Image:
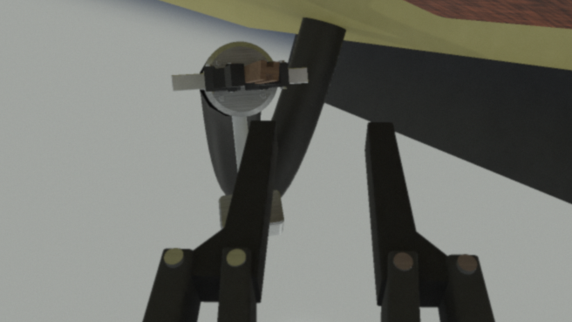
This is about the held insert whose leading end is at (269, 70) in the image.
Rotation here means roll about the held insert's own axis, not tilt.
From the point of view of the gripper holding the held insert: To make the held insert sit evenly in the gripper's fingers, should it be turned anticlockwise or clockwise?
clockwise
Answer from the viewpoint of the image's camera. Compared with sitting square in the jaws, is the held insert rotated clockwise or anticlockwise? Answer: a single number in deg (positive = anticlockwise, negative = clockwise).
-7
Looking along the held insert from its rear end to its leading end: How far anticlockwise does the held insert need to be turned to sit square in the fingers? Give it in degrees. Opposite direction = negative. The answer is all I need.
-7
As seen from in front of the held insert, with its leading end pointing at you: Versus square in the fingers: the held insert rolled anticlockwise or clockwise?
clockwise
